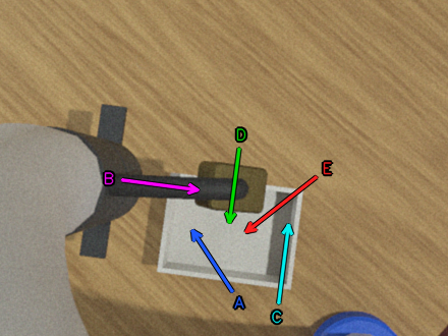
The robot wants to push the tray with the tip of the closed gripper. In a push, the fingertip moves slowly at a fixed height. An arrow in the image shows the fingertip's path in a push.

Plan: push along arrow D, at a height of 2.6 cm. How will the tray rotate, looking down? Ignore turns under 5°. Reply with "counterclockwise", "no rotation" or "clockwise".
no rotation

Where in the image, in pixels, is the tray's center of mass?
[231, 228]

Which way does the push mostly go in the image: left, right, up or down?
down

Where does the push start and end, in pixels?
From [239, 148] to [229, 221]
